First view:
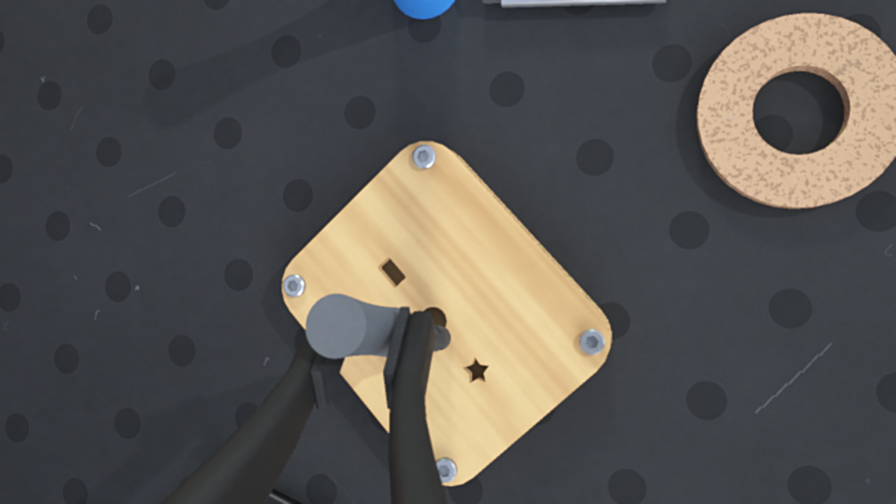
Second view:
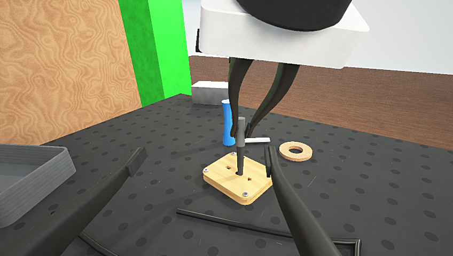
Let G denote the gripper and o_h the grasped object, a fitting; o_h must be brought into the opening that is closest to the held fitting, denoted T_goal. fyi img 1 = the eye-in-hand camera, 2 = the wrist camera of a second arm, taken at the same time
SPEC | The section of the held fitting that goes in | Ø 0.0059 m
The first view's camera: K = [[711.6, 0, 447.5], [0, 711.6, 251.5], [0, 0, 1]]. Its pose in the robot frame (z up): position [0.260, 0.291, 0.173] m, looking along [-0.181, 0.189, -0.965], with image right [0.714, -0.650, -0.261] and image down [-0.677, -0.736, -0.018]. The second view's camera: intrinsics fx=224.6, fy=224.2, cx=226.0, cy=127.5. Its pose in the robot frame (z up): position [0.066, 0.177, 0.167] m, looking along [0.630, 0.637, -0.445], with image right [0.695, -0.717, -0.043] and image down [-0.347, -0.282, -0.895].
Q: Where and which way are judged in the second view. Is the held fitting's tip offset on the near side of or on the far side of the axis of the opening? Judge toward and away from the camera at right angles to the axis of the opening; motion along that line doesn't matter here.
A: near side

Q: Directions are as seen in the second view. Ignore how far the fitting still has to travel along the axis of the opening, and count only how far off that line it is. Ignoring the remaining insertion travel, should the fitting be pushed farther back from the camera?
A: Yes.

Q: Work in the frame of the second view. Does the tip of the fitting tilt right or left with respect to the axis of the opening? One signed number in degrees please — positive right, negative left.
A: -1

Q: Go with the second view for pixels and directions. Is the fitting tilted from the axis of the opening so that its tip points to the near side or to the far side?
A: near side

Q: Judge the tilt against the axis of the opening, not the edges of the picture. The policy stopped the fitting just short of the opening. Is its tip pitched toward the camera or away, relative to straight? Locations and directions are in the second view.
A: Its tip is pitched toward the camera.
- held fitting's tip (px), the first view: (439, 337)
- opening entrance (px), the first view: (433, 320)
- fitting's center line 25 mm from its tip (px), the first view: (409, 334)
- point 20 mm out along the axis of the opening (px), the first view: (406, 328)
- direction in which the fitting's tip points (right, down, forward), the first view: [0.23, 0.14, 0.96]
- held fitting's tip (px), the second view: (240, 174)
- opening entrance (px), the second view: (238, 173)
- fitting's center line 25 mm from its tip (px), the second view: (240, 153)
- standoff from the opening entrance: 0.001 m
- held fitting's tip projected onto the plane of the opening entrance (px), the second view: (240, 175)
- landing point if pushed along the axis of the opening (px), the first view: (440, 337)
